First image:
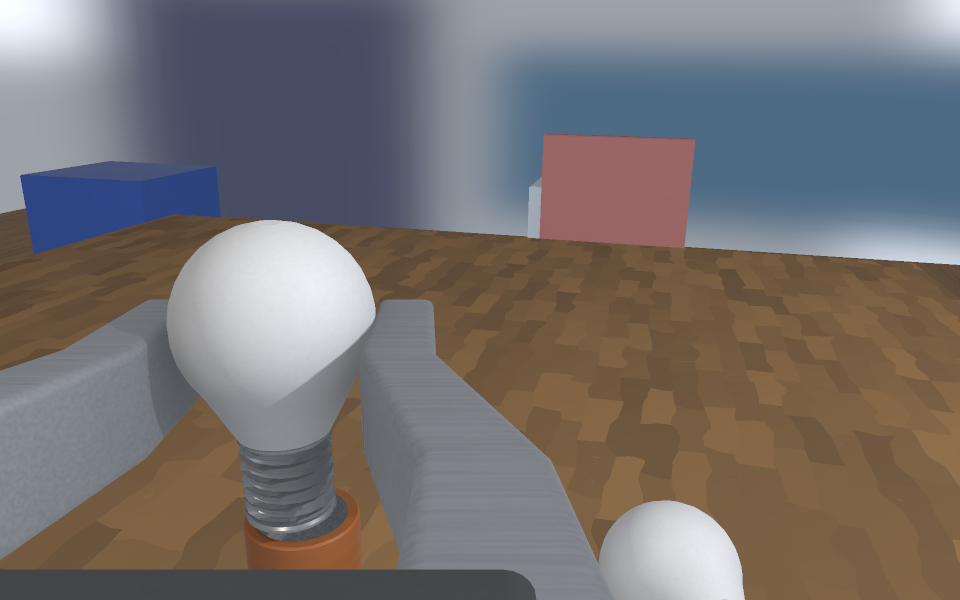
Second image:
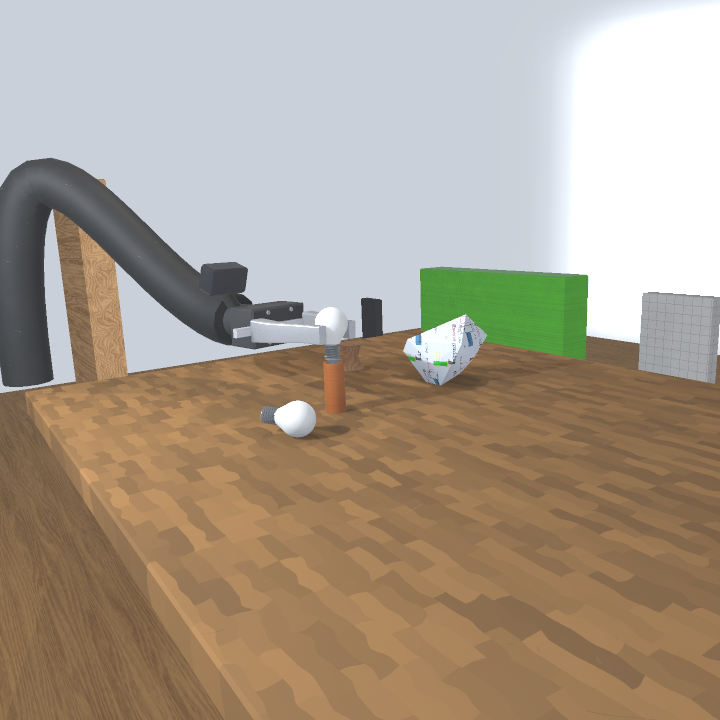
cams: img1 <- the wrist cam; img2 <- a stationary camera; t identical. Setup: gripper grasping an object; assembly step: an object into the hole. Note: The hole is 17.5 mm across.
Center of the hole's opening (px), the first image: (302, 513)
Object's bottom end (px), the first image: (291, 509)
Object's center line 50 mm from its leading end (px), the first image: (269, 251)
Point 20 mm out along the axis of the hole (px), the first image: (296, 420)
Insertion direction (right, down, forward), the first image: [-0.01, 0.95, 0.30]
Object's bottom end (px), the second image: (332, 358)
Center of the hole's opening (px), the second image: (333, 361)
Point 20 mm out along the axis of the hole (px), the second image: (332, 343)
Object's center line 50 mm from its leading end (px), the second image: (330, 312)
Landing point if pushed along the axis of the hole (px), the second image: (332, 361)
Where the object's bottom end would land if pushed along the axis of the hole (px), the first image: (292, 521)
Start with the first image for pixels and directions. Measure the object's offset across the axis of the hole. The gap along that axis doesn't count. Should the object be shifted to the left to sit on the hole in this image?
No
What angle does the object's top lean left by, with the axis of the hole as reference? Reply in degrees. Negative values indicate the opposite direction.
0.8
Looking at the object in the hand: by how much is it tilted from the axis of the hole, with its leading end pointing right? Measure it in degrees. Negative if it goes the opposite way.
0.8
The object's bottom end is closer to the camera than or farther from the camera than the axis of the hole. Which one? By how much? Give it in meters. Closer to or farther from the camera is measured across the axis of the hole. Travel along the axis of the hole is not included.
Closer, 0.0022 m
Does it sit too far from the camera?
No.
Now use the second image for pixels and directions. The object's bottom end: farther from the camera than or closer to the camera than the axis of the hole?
Farther
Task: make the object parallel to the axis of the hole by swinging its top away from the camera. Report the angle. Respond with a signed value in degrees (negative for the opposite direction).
-0.5
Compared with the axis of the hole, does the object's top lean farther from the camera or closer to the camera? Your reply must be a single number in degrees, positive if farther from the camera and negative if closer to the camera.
0.5
